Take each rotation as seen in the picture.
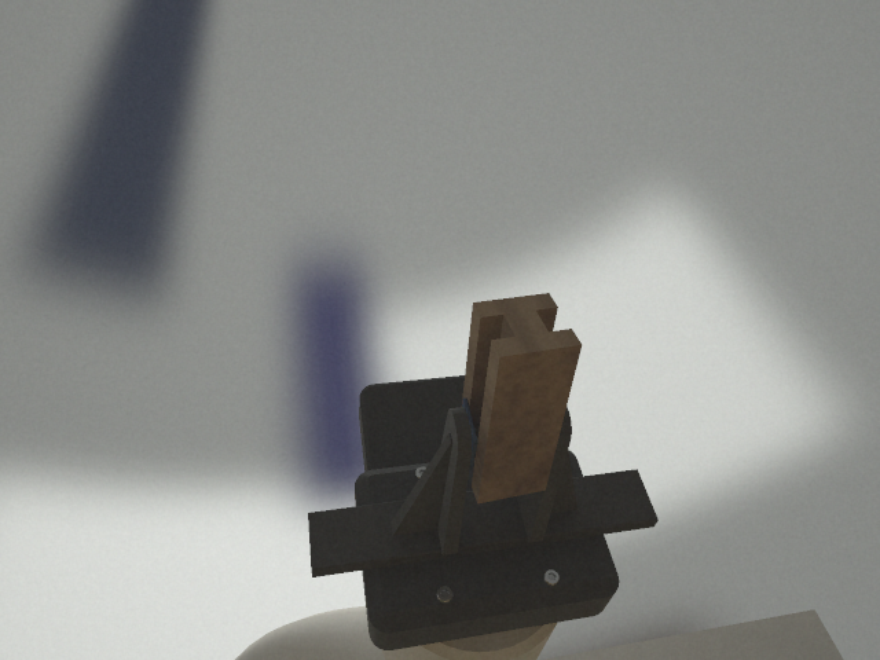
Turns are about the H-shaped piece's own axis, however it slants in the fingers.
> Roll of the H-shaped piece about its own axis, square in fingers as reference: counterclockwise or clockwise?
Counterclockwise
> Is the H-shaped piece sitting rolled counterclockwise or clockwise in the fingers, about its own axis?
Counterclockwise
